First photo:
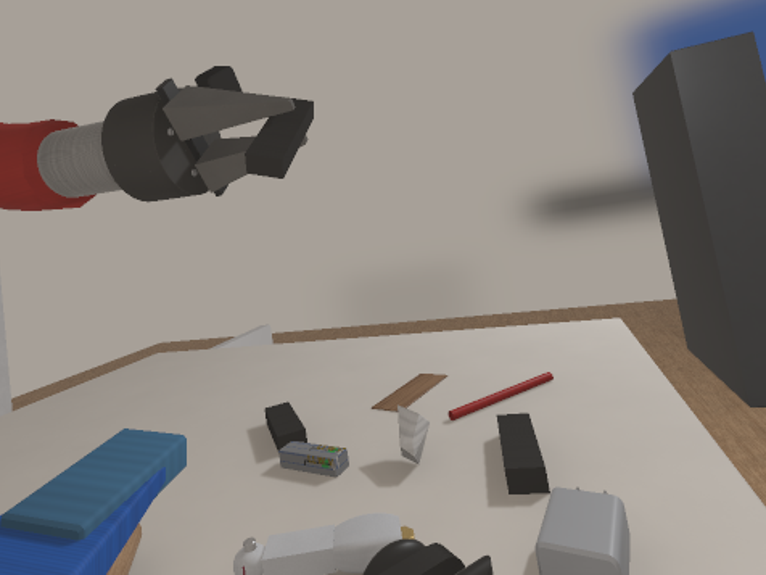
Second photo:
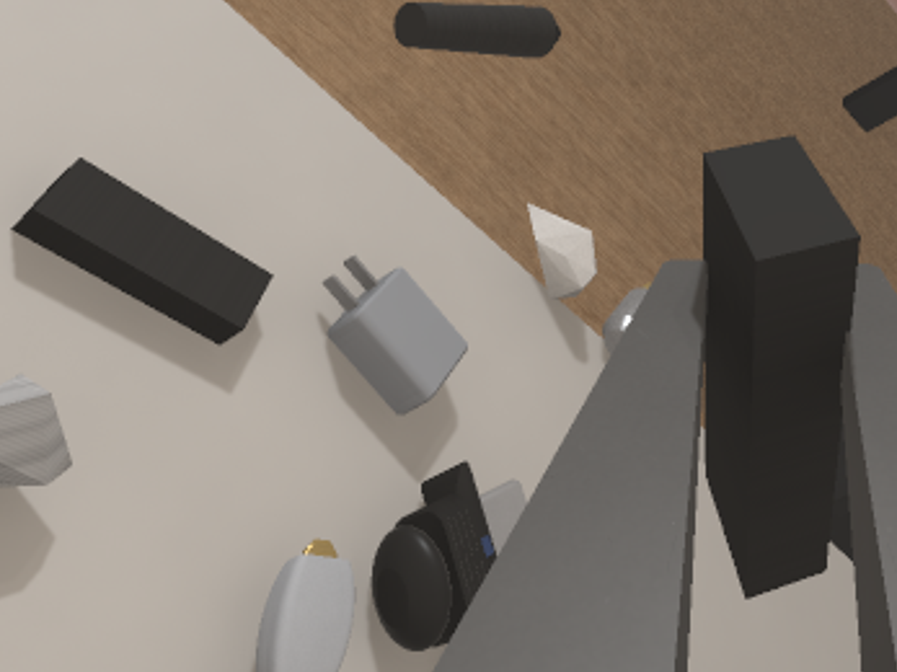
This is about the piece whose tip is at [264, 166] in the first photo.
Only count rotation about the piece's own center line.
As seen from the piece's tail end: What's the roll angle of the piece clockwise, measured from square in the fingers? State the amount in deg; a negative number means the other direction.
-20
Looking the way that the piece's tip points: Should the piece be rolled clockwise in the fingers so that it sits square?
Yes
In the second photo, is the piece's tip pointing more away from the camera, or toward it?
Away
